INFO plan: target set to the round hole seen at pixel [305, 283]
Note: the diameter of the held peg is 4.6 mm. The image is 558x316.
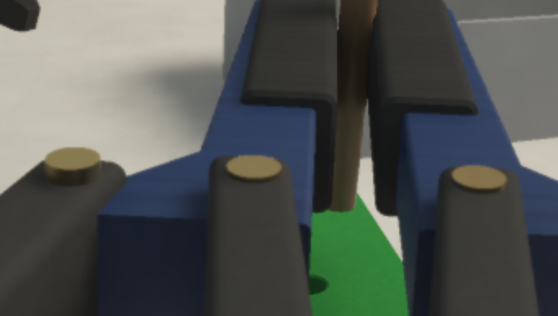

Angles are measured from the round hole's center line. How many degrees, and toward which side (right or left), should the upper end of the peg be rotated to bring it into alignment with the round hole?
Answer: 3° to the left

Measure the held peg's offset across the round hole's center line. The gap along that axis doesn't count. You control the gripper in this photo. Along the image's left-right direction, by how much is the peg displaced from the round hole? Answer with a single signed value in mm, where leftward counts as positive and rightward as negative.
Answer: -4 mm

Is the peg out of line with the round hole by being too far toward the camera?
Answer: No
